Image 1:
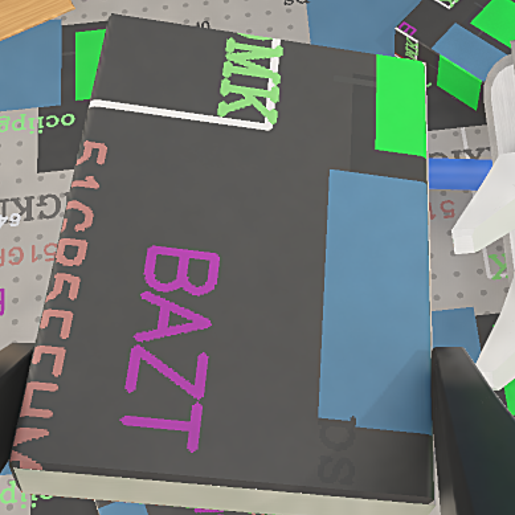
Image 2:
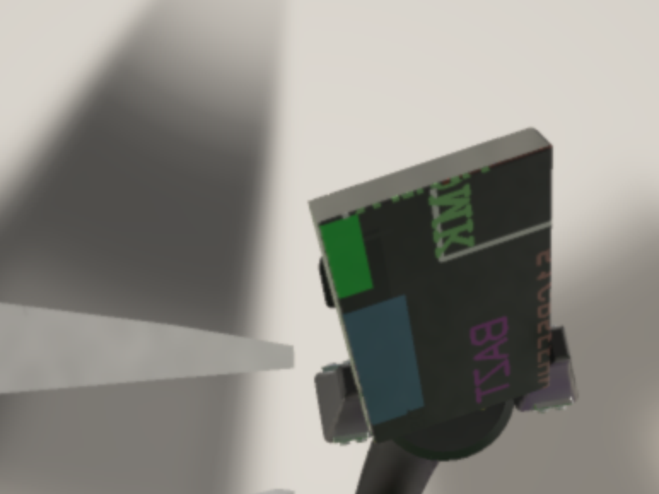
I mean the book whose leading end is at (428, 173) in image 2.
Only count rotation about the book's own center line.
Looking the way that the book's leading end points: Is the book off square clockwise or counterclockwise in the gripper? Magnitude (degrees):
clockwise, 11°

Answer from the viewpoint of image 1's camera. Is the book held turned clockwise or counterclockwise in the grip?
clockwise

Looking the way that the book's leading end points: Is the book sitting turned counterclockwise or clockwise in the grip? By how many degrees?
clockwise, 11°
